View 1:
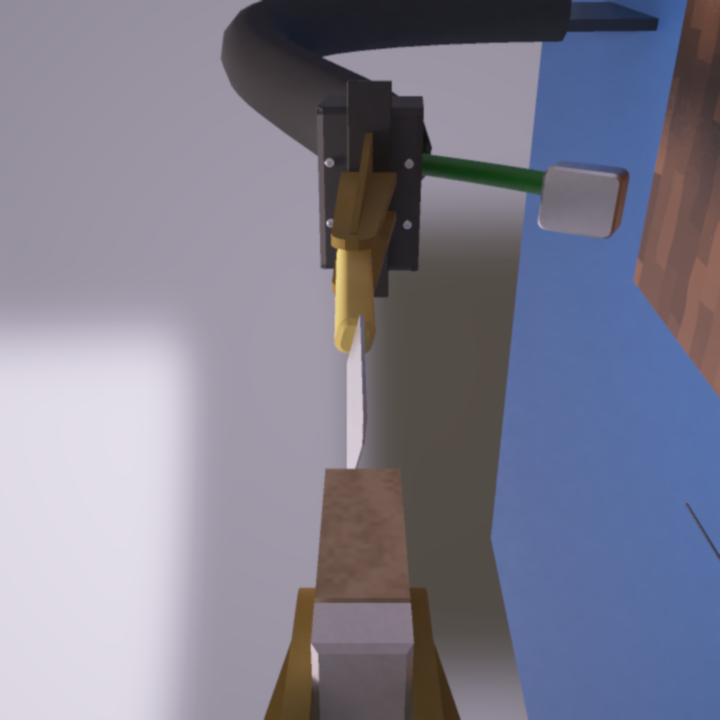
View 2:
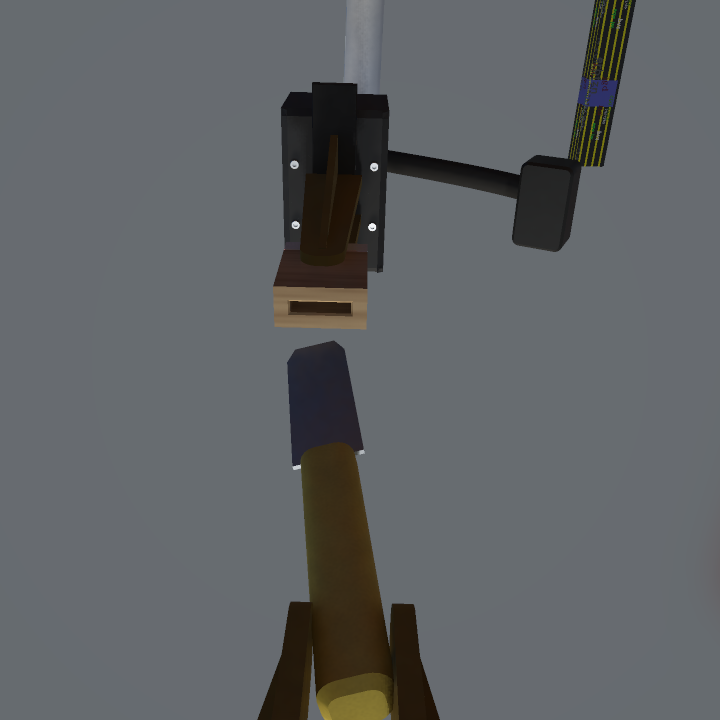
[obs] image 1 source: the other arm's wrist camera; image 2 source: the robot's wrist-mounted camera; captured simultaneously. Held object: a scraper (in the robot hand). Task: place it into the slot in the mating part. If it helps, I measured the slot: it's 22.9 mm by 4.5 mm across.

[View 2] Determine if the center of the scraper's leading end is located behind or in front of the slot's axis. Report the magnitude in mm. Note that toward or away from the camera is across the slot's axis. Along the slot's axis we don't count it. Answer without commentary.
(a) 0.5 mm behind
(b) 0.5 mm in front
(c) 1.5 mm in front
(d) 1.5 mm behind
d

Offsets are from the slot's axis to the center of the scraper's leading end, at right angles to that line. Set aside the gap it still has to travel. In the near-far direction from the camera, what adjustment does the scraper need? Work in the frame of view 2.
Move it nearer the camera.

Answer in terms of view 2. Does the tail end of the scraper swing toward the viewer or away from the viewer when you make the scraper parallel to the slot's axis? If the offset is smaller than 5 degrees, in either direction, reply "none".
none

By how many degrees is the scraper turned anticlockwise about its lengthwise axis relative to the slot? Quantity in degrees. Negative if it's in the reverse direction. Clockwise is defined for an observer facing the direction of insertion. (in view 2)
13

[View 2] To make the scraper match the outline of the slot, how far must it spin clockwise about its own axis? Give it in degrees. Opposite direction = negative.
13
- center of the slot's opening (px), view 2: [320, 308]
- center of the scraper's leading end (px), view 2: [314, 345]

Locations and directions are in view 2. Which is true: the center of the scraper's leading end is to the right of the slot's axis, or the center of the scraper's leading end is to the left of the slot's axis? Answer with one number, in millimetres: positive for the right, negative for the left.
-0.1
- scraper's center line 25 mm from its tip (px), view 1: [356, 408]
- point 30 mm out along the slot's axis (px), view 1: [362, 459]

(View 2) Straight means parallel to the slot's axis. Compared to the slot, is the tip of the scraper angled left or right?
Left.
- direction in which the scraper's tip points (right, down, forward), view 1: [0.03, 0.54, -0.84]
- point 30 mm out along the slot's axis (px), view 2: [315, 344]

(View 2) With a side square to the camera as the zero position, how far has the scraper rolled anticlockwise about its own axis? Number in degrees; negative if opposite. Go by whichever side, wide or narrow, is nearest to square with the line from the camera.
7
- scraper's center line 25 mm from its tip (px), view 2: [319, 383]
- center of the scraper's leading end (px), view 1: [357, 464]
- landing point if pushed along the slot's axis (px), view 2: [319, 311]
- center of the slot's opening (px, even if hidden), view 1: [362, 531]
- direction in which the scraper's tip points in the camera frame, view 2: [-0.12, -0.49, 0.86]
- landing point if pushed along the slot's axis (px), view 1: [356, 532]

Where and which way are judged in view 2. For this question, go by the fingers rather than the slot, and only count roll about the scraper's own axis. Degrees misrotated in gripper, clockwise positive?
-13°
